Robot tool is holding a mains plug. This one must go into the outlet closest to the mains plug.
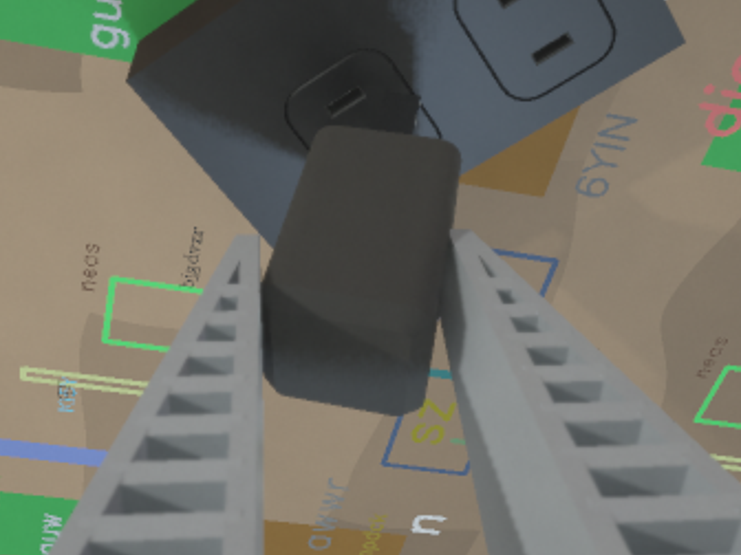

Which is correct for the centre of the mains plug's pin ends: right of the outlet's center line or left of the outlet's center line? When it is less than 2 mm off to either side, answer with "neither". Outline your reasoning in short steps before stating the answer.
Tip at [401, 124], outlet at [364, 127]
Gap along the axis ≈ 2.2 mm
Pushed straight in, it lands at [399, 119]
Its miss has a component of 36.2 px right
Scale that way ≈ 5.5 px/mm
Offset = 36.2 / 5.5 = 6.6 mm
=> Right
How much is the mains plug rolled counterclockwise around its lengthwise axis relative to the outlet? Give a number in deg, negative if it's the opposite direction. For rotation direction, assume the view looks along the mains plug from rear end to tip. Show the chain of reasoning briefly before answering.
Across its tip, its midline runs from [383, 122] to [418, 126]
Matched to the outlet, that would run from [386, 130] to [416, 118]
So it's rolled about 35° clockwise
=> -35
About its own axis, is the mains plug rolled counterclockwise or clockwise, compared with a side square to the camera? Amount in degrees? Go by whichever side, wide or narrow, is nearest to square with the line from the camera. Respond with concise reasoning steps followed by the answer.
Across its tip, its midline runs from [383, 122] to [418, 126]
Square to the camera, that would run from [384, 120] to [418, 128]
So it's rolled about 8° counterclockwise
=> 8° counterclockwise
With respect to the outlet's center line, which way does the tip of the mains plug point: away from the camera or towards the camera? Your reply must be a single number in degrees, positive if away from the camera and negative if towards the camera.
-7
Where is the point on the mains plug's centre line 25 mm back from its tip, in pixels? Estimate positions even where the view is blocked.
[377, 217]
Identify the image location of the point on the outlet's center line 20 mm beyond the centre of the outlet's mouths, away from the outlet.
[376, 182]
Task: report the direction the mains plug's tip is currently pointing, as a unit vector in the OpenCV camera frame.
[0.23, -0.66, 0.72]
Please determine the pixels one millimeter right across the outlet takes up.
5.5
